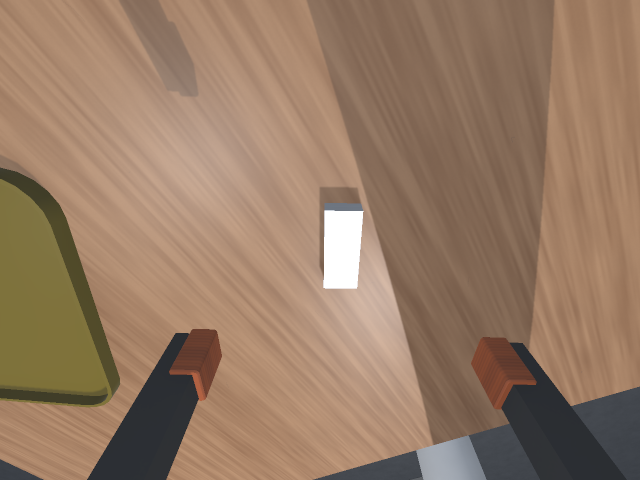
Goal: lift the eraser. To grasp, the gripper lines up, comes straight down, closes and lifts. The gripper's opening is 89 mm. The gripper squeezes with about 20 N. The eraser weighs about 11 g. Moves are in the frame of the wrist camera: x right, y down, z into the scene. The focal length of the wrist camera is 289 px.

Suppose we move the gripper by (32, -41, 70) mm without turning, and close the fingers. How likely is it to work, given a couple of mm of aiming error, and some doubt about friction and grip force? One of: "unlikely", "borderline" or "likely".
borderline
